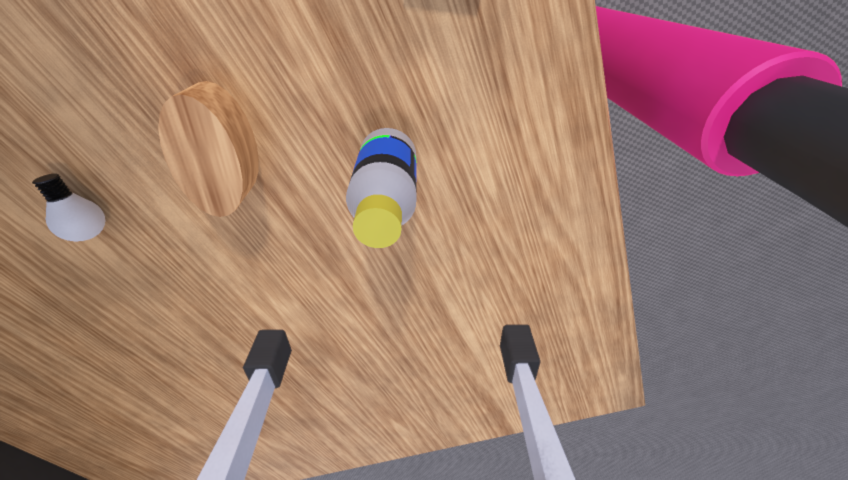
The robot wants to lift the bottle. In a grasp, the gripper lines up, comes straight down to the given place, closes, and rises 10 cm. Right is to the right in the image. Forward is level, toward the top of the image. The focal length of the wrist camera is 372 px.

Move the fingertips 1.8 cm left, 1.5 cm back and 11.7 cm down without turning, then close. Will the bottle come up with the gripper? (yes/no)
yes

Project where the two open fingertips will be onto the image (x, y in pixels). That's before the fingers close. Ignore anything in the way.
(317, 204) and (434, 202)

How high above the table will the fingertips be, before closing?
8.1 cm
